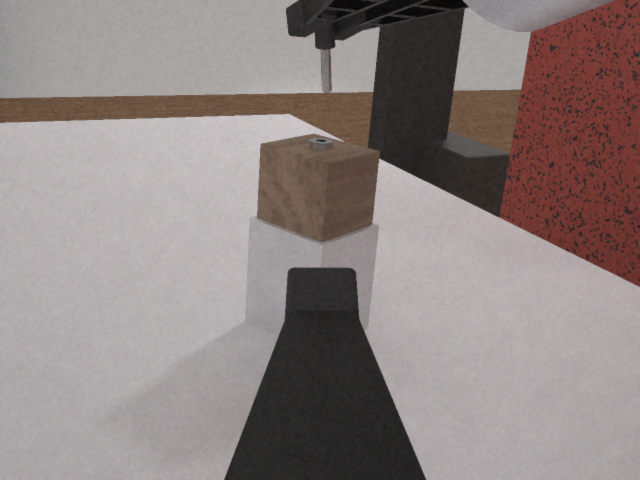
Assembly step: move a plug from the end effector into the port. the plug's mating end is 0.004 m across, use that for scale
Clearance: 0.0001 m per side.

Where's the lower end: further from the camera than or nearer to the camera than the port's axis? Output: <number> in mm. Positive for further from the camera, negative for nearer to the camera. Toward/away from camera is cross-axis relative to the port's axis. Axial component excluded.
-0.9
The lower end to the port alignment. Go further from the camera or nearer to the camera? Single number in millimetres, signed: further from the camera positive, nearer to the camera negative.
0.9
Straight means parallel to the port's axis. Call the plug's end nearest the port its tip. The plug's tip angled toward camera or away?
away
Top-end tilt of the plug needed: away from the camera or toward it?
The top end needs tilting 9° away from the camera.
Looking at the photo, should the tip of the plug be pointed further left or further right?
It should be pointed further left.
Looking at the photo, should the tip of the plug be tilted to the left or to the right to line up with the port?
To the left.
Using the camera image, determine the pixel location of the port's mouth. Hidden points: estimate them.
(321, 140)
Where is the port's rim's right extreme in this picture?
(326, 141)
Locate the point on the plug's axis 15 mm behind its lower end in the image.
(325, 54)
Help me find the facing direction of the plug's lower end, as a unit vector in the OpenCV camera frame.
[0.04, 0.87, 0.50]
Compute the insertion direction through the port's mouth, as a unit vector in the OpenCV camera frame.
[-0.07, 0.93, 0.36]
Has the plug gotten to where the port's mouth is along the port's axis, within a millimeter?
No
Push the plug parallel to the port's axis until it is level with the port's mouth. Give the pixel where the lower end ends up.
(323, 141)
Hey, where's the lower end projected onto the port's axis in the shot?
(325, 91)
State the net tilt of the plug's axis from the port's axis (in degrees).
11
